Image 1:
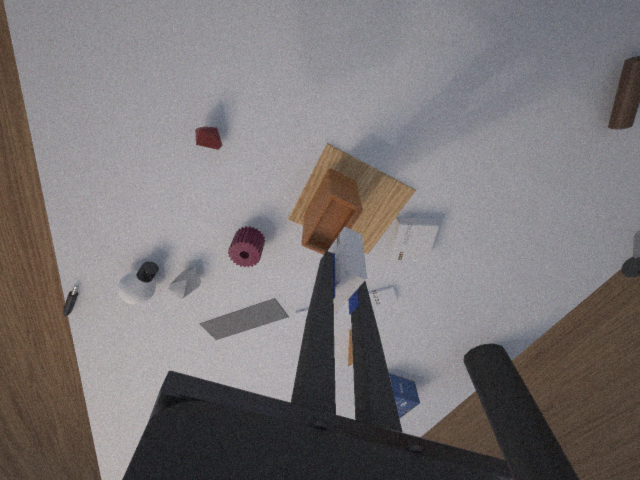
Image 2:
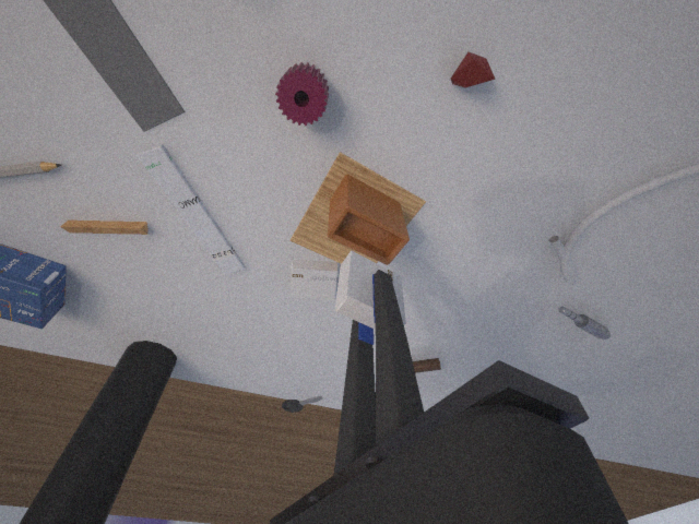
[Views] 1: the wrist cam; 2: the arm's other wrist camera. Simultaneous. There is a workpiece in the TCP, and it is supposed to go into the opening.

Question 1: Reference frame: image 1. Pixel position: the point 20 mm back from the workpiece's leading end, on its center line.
[340, 271]
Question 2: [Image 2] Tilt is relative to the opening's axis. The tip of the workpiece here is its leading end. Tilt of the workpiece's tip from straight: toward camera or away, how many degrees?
Away, 2.2°
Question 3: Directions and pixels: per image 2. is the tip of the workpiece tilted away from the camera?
yes
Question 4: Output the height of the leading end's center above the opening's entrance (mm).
24.4
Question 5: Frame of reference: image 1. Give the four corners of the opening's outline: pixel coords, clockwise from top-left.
[333, 200], [356, 211], [328, 252], [307, 243]
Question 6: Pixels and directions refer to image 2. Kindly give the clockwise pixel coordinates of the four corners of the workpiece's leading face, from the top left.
[351, 251], [399, 275], [388, 287], [342, 263]
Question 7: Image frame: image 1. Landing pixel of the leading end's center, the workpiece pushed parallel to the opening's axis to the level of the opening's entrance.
[337, 227]
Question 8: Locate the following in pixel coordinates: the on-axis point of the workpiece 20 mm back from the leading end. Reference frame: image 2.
[370, 293]
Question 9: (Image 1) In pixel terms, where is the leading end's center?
[339, 248]
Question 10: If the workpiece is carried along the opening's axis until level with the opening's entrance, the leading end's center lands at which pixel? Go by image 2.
[368, 244]
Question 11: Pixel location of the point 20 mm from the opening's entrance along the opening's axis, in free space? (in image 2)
[370, 258]
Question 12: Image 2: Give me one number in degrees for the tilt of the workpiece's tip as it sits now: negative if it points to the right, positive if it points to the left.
-3.6°
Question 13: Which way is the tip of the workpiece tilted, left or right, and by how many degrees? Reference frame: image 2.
Right, 3.6 degrees
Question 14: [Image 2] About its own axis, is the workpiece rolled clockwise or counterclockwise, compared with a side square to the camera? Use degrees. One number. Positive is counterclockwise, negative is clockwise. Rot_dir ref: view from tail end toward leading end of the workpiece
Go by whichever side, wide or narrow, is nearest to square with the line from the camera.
-32.1
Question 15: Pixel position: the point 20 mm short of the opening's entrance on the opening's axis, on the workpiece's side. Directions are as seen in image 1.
[331, 245]
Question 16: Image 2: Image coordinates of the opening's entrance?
[368, 238]
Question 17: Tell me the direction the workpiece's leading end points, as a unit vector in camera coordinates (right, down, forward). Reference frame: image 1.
[0.03, -0.63, 0.77]
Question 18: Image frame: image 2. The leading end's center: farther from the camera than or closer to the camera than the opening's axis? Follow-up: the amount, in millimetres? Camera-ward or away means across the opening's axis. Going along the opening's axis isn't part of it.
4.6 mm farther
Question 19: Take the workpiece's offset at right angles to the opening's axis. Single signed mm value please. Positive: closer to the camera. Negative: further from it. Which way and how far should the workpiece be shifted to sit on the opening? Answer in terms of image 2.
4.6
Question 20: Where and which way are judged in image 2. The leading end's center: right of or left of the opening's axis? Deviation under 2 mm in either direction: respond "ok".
ok
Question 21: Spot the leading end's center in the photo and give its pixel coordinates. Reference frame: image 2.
[371, 269]
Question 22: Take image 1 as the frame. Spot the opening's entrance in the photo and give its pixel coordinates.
[330, 228]
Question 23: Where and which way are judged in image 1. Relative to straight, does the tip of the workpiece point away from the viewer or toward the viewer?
toward
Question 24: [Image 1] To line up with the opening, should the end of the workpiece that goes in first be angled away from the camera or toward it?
away
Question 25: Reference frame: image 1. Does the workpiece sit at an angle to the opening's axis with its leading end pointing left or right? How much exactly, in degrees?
1.9° right
